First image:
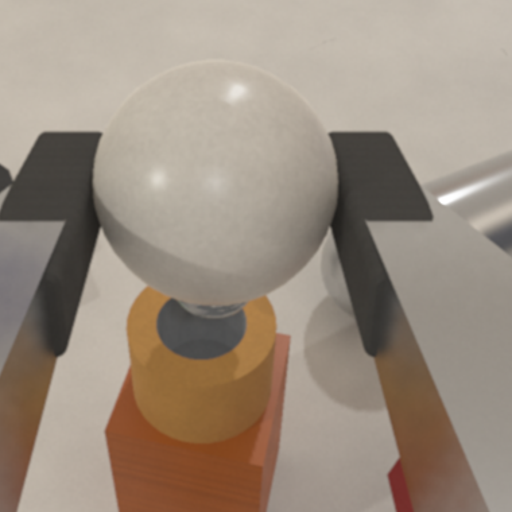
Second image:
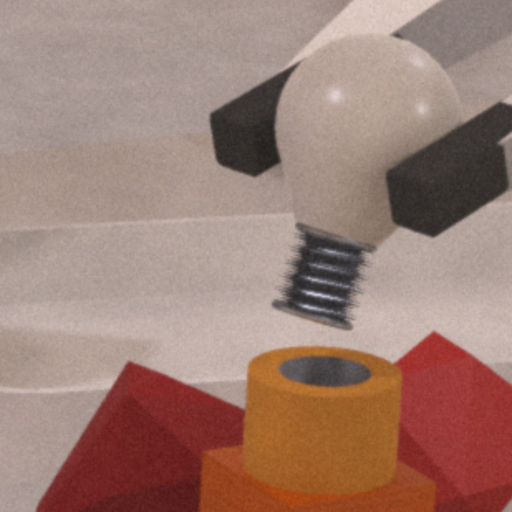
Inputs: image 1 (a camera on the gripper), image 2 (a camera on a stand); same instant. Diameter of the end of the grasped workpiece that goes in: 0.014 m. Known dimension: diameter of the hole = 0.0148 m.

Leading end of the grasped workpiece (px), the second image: x=311, y=318
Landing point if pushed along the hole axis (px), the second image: x=308, y=370
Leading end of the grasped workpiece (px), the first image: x=213, y=278
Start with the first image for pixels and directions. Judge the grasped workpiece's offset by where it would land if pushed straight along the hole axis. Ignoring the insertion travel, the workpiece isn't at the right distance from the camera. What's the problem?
It's too far from the camera.
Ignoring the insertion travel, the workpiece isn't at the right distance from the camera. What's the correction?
Bring it closer to the camera.
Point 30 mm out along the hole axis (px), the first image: x=198, y=183
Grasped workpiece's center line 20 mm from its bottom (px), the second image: x=348, y=197
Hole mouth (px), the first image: x=201, y=322
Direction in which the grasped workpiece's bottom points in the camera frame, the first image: [-0.01, 0.47, 0.88]
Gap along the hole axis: 0.0086 m
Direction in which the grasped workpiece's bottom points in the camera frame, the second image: [-0.29, 0.95, 0.07]
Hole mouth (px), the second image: x=325, y=371
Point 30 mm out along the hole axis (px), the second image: x=336, y=189
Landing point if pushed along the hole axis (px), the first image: x=213, y=313
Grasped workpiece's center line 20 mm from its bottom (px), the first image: x=214, y=223
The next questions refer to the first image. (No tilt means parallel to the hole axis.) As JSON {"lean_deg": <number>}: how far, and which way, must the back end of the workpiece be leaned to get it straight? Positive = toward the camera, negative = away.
{"lean_deg": -20}
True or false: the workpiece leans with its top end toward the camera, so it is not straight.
True
